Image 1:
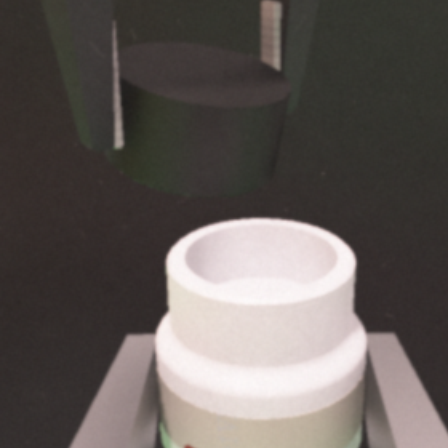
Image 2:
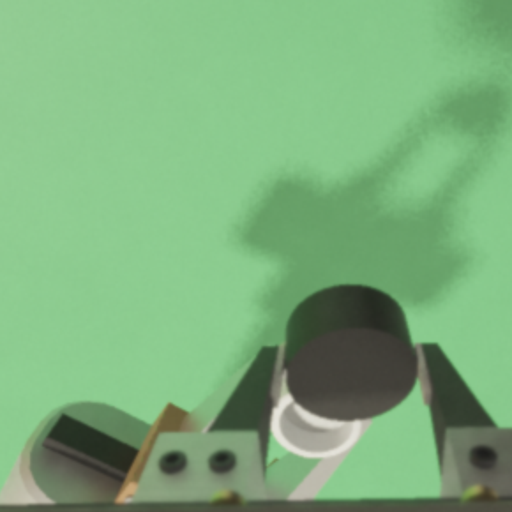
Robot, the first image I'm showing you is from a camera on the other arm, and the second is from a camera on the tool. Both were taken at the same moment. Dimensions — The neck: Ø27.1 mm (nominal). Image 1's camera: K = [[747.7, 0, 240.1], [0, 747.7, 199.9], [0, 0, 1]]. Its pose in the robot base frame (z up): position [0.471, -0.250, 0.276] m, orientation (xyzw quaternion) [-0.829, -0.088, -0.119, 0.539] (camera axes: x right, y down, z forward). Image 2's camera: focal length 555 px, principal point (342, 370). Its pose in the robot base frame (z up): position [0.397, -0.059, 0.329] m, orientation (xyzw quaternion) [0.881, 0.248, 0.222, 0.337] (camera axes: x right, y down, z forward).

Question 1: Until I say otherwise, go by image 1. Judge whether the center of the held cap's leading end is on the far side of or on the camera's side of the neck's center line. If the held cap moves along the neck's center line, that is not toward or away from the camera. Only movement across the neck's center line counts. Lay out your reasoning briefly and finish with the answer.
Image 1: leading end at (190, 156), neck at (260, 254)
Image 2: leading end at (346, 333), neck at (316, 424)
Let g be the gap along the axis, d the offset away from image 1's camera, and s the offset to the right in image 1
s ≈ -11.0 mm
In image 1 it looks 18.0 mm out along the axis: 0.9 g + 0.43 d + 0.02 s = 18.0
In image 2 it looks -23.7 mm out along the axis: 0.64 g - 0.67 d + 0.37 s = -23.7
Solving: g = 4.3 mm, d = 33.4 mm
So: Far side
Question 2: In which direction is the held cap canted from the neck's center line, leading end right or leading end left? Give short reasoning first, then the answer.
Leading end at (190, 156)
10 mm back along its center line: (197, 105)
If it were straight, that would be at (188, 102)
The difference has a component of 9.4 px right
At about 5.63 px/mm, that's 9.4 / 5.63 = 1.7 mm
Its rear end leans asin(1.7 / 10) = 10° that way, so its leading end points left
So: Left
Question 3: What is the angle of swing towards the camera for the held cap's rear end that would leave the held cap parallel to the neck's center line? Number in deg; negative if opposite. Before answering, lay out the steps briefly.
If it were straight, the held cap would be seen about 72° from end-on
It's seen about 65° from end-on
Its rear end leans 72 - 65 = 7° towards the camera, so its leading end points away from the camera
So: -7
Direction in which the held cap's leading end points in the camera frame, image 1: [-0.16, 0.87, 0.47]
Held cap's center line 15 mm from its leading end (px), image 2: (351, 374)
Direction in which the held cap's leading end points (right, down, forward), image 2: [-0.08, -0.71, 0.71]
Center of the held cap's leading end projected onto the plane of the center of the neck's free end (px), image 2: (346, 325)
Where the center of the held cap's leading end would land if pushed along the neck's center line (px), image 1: (191, 178)
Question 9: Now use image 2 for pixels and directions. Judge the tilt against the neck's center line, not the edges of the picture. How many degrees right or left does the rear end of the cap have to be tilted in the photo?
5° left.
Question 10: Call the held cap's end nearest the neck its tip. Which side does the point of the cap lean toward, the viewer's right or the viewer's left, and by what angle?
The viewer's left, 5°
